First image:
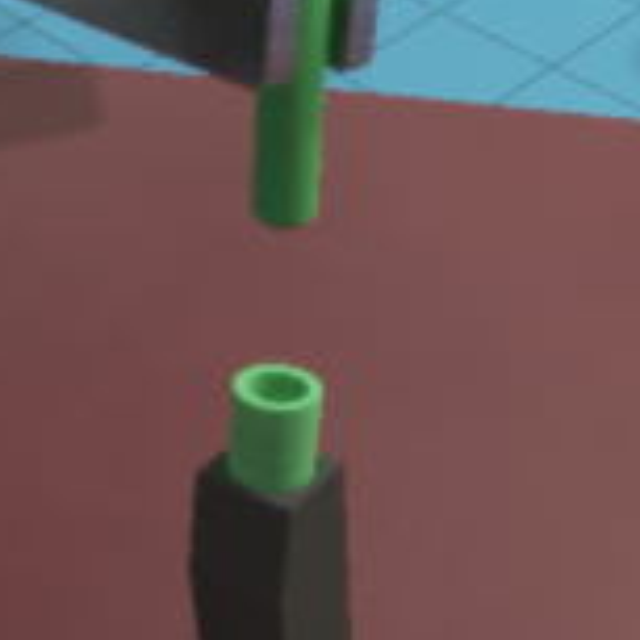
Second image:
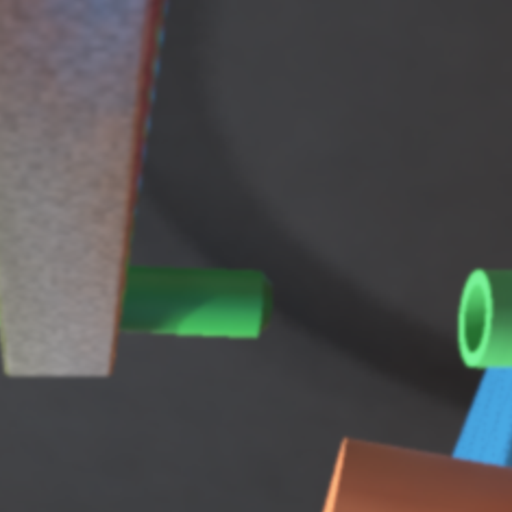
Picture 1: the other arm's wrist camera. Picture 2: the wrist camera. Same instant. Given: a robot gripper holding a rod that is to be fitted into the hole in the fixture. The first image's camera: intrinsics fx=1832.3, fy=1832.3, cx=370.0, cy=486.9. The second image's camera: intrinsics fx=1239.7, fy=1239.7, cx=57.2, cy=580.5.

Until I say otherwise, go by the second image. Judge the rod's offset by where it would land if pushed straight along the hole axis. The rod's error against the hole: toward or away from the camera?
Away
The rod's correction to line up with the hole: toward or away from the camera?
Toward
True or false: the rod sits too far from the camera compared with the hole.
True
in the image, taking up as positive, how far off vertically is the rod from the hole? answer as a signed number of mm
+1 mm
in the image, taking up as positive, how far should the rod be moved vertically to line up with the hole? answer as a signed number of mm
-1 mm
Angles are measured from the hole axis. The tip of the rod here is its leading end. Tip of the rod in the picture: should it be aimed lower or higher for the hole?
higher
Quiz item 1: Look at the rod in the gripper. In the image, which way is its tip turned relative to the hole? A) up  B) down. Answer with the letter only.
B
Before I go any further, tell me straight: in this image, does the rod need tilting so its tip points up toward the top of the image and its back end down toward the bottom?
Yes
